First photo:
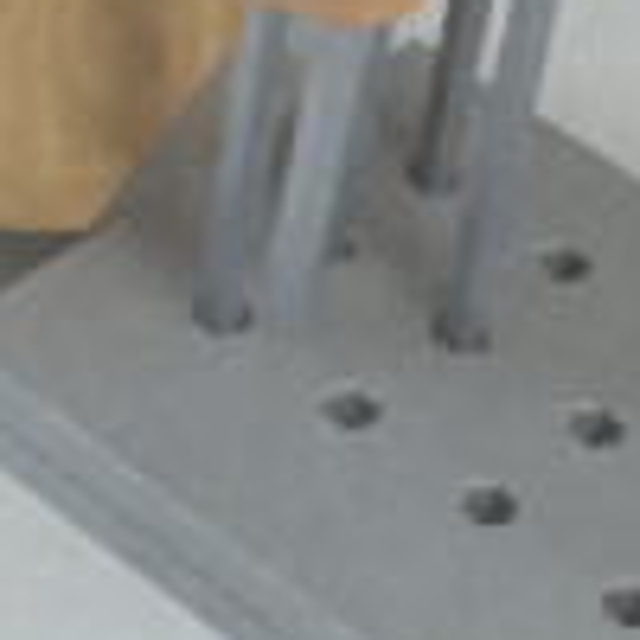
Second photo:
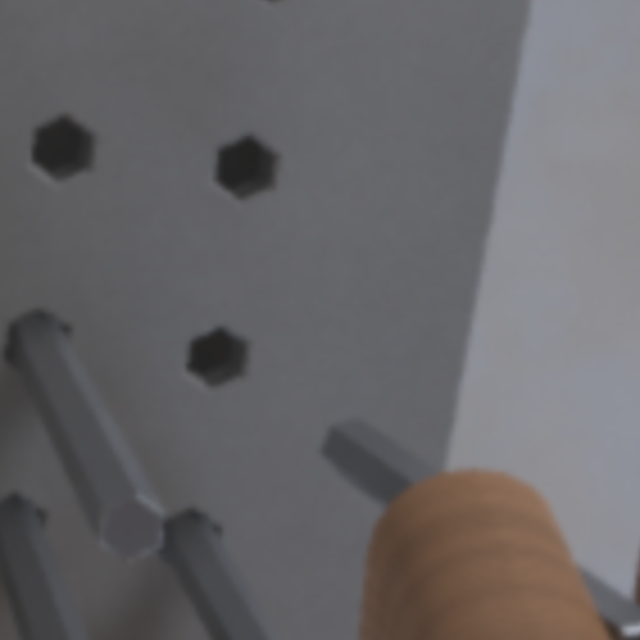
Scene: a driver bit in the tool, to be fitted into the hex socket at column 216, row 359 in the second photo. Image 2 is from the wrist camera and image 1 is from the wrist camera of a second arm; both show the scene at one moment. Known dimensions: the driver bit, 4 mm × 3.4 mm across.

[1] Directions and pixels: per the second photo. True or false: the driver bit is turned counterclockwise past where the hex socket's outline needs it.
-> False

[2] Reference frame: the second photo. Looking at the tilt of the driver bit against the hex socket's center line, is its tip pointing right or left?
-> left

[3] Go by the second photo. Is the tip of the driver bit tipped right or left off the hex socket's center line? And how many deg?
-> left, 4°

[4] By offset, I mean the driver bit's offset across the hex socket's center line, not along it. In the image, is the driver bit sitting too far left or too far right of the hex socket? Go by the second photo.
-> Right

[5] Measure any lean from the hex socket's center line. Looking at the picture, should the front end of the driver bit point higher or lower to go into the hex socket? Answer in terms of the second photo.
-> higher

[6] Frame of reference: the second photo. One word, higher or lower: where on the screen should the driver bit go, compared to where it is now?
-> higher

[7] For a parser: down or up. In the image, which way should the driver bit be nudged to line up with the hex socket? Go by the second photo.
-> up
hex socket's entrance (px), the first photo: (352, 406)
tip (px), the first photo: (283, 326)
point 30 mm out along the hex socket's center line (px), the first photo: (414, 97)
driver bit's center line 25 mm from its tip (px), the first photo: (336, 77)
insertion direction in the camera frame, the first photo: [-0.06, 0.70, 0.71]
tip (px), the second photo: (347, 445)
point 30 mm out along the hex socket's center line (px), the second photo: (319, 488)
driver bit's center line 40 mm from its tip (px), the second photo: (600, 626)
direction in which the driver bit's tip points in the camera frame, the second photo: [-0.15, -0.23, 0.96]
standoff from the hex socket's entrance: 11 mm
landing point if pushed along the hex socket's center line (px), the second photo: (309, 402)
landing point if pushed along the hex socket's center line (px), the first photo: (264, 431)
